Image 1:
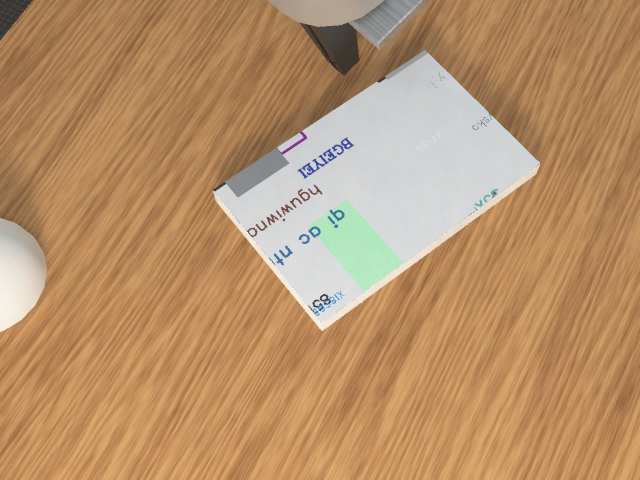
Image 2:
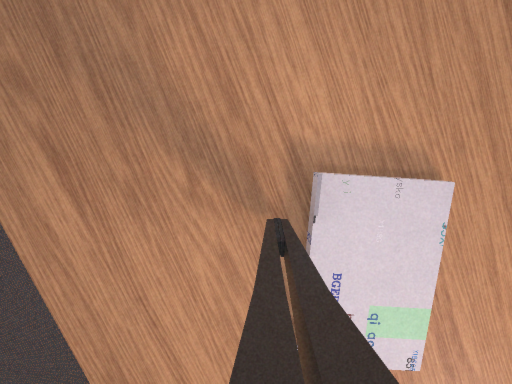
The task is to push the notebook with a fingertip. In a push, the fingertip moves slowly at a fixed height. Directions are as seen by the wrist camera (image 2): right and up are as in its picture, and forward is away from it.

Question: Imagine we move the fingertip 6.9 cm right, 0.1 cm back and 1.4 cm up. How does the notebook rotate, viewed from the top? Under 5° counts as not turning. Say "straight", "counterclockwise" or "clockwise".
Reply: clockwise

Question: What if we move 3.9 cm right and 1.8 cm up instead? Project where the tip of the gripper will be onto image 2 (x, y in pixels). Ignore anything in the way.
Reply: [339, 196]

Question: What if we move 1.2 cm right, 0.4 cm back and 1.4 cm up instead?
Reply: [296, 203]

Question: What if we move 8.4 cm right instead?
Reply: [411, 224]
